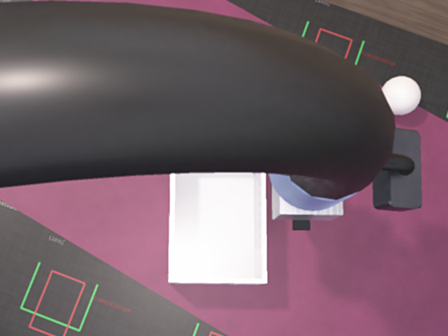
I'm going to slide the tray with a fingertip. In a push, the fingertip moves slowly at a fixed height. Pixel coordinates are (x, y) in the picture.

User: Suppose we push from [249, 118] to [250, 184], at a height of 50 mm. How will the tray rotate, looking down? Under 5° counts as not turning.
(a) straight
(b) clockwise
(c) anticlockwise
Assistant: b
